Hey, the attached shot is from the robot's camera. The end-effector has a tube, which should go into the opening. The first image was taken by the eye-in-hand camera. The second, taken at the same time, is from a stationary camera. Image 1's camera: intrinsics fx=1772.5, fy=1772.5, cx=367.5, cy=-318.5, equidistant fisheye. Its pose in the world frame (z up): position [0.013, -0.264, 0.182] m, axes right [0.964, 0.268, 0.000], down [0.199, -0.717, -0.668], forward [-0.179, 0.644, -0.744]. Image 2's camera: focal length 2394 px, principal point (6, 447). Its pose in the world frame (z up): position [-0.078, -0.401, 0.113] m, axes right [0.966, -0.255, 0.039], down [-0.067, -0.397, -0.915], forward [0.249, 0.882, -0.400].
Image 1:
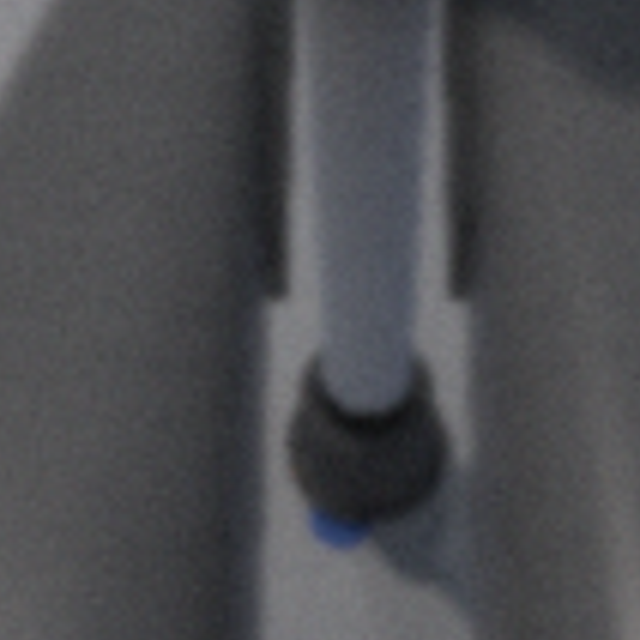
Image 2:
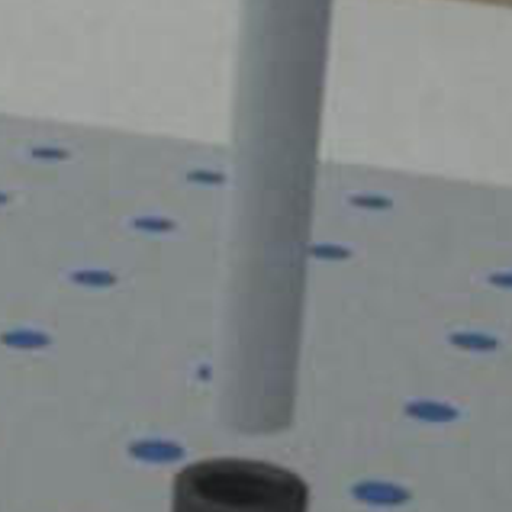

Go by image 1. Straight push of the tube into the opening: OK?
Yes. It's lined up and straight, so push it straight in.
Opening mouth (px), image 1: (367, 391)
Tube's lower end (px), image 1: (367, 371)
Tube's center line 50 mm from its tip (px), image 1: (367, 114)
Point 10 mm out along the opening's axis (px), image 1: (367, 355)
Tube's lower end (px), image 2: (250, 417)
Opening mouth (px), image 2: (241, 485)
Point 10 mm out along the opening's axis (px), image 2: (249, 386)
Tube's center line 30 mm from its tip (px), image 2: (277, 100)
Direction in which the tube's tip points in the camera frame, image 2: [-0.04, 0.92, 0.40]
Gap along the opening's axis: 7.0 mm
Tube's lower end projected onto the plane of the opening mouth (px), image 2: (244, 487)
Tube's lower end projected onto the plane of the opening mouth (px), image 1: (367, 395)
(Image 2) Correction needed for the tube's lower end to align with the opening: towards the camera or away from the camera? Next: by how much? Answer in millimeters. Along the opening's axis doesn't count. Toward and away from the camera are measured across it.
Away, 0.3 mm
